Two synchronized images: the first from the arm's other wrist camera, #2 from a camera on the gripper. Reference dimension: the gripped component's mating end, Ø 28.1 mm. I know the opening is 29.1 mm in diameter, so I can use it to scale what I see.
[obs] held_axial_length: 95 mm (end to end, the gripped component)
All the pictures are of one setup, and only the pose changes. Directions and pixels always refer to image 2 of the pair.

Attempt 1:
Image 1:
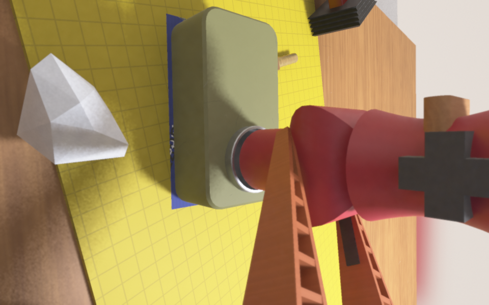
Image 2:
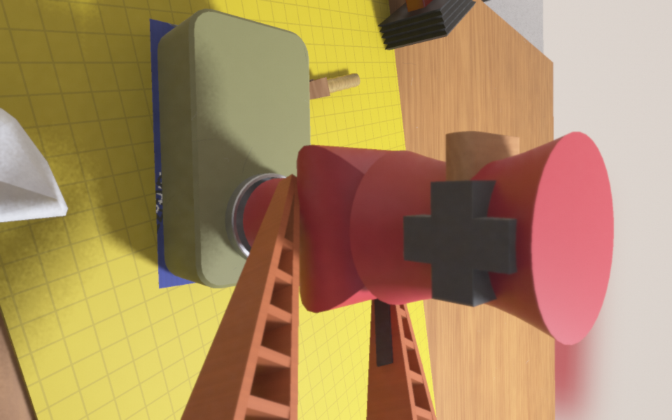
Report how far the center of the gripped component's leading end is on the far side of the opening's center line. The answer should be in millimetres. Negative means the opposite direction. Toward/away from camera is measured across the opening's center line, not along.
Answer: 0
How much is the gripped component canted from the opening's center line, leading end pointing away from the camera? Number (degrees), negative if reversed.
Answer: 0
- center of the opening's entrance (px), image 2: (273, 219)
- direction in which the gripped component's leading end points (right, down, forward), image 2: [-0.67, -0.02, 0.74]

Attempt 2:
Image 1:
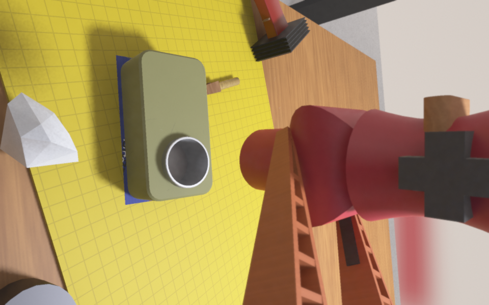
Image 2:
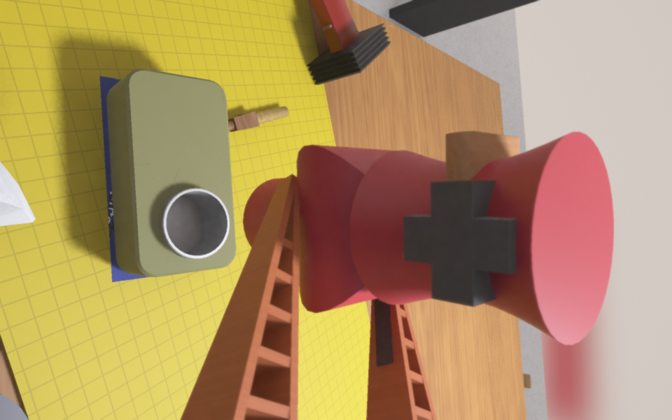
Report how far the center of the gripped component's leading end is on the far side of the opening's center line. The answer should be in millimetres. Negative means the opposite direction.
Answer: -2
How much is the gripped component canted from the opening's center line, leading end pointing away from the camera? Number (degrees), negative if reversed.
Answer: 1
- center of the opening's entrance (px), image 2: (198, 223)
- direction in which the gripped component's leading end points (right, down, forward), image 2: [-0.67, -0.02, 0.74]
